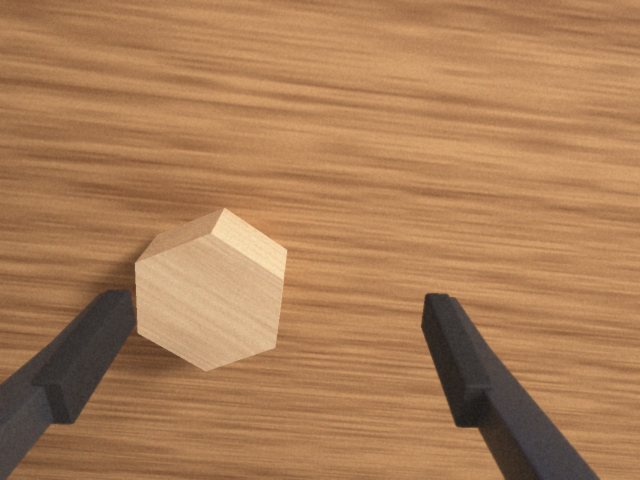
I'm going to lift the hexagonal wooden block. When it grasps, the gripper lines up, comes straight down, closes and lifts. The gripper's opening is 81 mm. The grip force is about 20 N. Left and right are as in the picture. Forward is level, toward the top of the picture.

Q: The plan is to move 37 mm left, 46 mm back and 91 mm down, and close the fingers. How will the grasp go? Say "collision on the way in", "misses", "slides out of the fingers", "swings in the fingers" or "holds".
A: holds

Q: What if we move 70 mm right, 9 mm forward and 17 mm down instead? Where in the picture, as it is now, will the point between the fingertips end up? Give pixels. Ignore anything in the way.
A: (509, 251)

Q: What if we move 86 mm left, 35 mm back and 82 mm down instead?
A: (115, 275)
